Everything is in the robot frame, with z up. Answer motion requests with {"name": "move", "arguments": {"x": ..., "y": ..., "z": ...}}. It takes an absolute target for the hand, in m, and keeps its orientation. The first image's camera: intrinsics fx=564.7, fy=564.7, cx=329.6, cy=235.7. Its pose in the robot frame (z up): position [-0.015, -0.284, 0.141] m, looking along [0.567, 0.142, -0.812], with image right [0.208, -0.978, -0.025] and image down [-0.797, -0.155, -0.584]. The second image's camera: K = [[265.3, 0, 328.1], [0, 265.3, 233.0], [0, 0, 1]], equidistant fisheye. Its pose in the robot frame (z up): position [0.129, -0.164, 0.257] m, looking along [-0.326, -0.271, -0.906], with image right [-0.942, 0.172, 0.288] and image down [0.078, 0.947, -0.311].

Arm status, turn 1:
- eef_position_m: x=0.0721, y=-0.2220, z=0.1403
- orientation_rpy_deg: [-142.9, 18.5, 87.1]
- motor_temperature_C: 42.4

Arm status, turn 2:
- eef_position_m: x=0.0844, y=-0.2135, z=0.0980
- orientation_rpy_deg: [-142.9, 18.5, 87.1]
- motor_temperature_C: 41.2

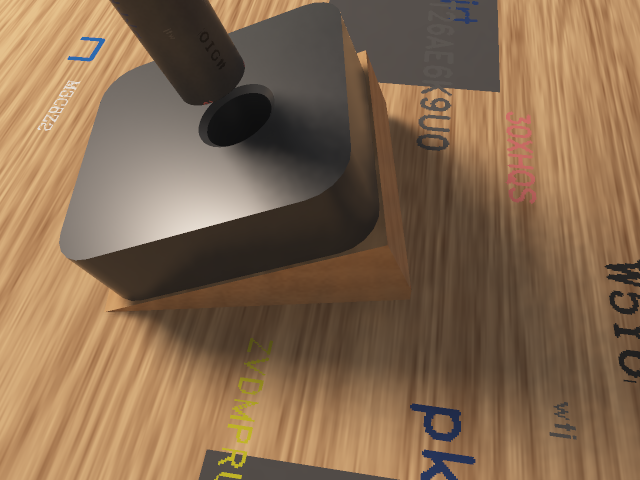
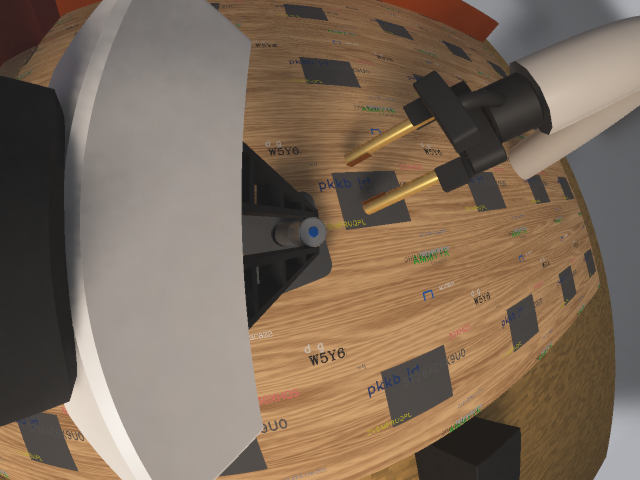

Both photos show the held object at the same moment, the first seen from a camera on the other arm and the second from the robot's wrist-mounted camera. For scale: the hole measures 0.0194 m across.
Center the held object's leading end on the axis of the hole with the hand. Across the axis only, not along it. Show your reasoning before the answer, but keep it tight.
Now at x=0.0844, y=-0.2135, z=0.0980
Move by x=-0.0014, y=-0.0009, z=0.0002
x: 0.0844 - 0.0014 = 0.0830
y: -0.2135 - 0.0009 = -0.2144
z: 0.0980 + 0.0002 = 0.0982
Final answer: {"name": "move", "arguments": {"x": 0.0830, "y": -0.2144, "z": 0.0982}}
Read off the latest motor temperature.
41.2 C
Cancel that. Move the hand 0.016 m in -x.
{"name": "move", "arguments": {"x": 0.0684, "y": -0.2135, "z": 0.0980}}
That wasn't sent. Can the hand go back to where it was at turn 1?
{"name": "move", "arguments": {"x": 0.0721, "y": -0.2220, "z": 0.1403}}
